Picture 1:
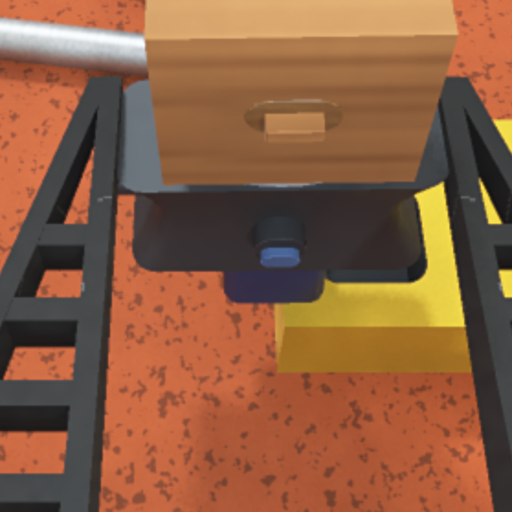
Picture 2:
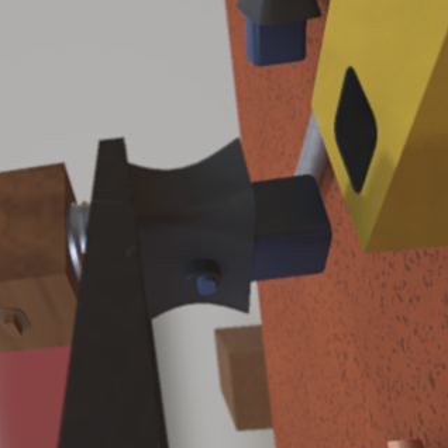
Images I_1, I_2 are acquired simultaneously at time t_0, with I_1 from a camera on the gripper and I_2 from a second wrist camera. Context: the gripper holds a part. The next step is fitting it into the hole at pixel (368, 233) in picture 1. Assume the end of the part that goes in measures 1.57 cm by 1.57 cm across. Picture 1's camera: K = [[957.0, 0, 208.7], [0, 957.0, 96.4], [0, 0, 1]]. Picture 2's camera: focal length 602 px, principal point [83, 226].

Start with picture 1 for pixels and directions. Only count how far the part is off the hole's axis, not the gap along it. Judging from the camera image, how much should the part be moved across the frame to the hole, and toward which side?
14.5 mm toward the right
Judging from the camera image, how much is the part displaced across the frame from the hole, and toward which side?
14.5 mm toward the left
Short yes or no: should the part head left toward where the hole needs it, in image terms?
No
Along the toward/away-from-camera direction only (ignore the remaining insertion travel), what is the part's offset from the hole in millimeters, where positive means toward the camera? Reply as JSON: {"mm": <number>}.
{"mm": 11.6}
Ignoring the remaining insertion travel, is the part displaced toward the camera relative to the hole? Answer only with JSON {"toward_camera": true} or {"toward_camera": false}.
{"toward_camera": true}
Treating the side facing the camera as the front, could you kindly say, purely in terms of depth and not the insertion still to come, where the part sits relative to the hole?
In front of it
